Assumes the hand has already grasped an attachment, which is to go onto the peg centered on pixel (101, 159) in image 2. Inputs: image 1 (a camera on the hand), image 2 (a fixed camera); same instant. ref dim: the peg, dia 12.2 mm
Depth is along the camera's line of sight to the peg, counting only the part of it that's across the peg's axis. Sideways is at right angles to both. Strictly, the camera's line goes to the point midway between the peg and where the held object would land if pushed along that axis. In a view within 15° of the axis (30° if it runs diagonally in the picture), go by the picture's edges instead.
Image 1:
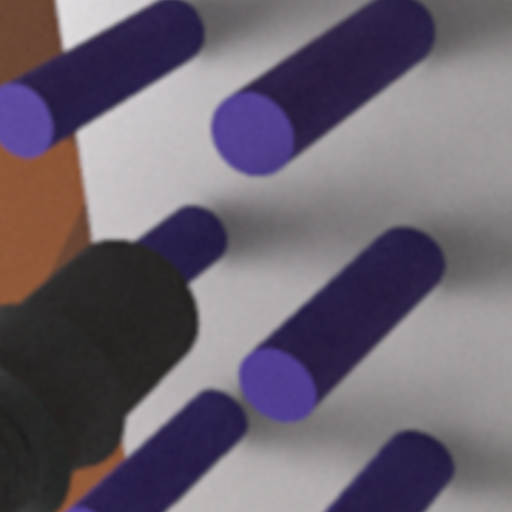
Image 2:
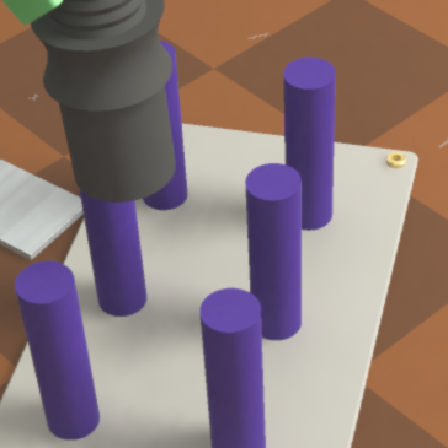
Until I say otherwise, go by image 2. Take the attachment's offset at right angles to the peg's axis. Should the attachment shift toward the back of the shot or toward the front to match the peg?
Toward the back

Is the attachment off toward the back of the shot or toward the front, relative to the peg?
Toward the front

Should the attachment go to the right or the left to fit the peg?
It should go to the left.

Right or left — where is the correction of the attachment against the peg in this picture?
Left

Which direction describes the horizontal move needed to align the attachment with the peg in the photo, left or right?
Left

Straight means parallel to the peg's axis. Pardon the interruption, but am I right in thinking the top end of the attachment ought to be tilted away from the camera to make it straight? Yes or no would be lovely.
No

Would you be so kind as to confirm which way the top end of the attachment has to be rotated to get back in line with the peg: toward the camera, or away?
Toward

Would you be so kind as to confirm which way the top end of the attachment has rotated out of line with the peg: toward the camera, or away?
Away

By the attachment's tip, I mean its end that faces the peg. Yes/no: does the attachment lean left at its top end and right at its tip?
yes
